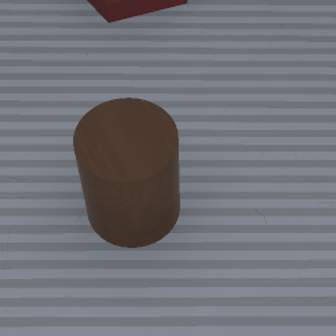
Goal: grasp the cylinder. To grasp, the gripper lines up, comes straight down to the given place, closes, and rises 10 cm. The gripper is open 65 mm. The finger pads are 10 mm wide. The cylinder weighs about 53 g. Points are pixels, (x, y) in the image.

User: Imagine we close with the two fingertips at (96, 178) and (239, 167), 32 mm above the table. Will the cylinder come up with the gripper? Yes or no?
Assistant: No
